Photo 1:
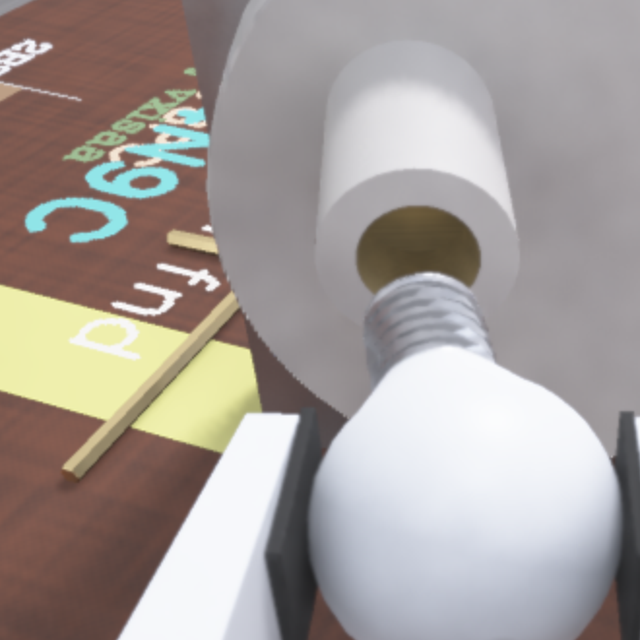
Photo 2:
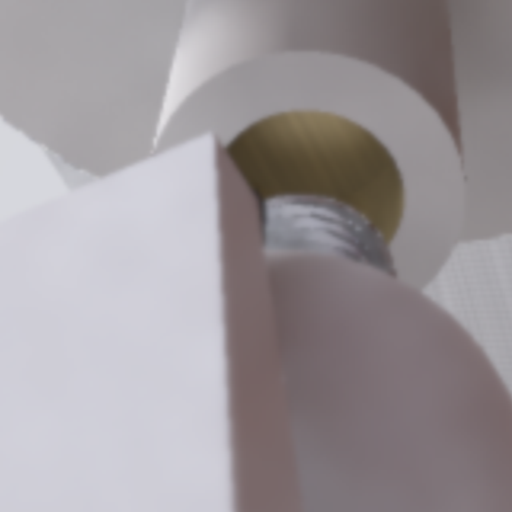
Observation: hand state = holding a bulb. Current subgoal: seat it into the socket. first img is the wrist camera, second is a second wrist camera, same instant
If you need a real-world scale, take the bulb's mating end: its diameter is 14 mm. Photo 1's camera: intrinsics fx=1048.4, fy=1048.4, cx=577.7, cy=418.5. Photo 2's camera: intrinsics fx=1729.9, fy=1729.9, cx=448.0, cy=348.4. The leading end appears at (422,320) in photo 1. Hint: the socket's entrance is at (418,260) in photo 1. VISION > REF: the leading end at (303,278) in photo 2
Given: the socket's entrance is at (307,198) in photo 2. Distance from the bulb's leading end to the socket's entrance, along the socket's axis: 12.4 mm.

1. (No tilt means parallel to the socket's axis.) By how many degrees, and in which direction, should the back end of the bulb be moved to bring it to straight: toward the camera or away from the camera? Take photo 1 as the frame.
2°, toward the camera
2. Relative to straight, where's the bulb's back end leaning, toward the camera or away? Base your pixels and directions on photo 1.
It's leaning away from the camera.
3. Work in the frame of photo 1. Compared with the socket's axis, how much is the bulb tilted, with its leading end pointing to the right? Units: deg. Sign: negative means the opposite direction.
-6
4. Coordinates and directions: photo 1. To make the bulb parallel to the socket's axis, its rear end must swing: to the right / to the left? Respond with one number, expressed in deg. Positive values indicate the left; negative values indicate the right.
+6
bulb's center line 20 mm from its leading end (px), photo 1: (449,440)
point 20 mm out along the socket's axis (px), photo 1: (424,360)
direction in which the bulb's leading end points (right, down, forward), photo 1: [-0.24, -0.68, 0.69]
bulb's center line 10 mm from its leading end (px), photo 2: (297,339)
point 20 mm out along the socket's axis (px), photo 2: (298,335)
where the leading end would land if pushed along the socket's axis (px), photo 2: (308,198)
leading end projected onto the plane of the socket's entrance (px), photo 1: (419,260)
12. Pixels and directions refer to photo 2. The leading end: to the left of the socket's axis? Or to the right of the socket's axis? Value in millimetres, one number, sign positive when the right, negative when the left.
0
